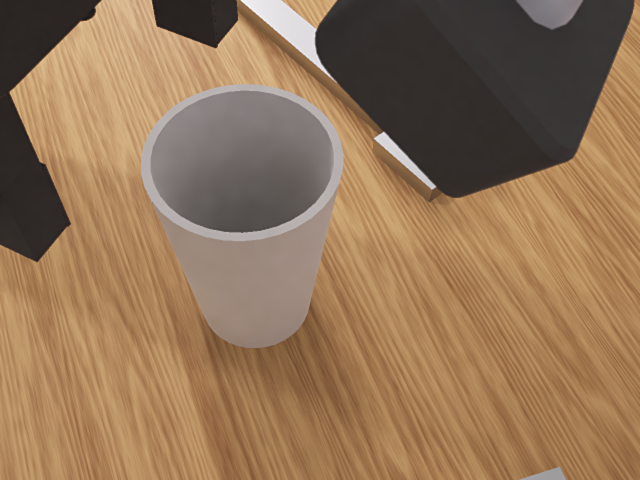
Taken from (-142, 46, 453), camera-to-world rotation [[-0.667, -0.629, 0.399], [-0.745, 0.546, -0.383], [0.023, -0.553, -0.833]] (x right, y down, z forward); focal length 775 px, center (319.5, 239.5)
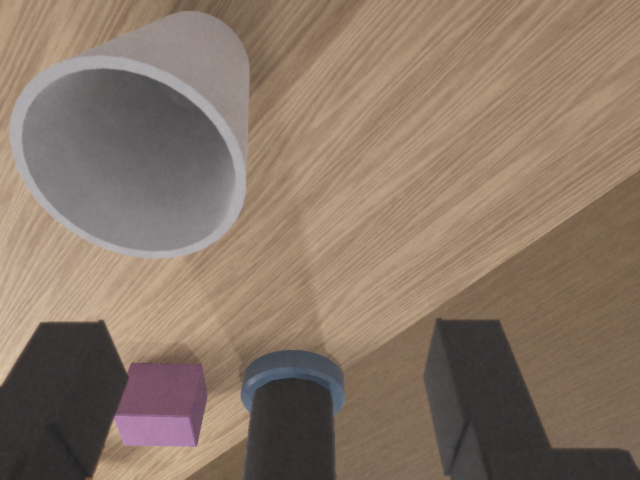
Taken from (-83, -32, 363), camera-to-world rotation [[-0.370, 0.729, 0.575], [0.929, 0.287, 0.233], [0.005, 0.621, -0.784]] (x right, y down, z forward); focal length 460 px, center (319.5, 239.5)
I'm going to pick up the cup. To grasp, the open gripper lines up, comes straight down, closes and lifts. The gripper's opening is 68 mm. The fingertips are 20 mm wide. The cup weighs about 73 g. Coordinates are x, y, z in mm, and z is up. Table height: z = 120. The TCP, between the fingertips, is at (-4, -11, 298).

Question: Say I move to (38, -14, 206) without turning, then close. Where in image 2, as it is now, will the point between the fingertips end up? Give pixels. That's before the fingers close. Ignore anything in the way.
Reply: (251, 230)

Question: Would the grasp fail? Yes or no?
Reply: Yes
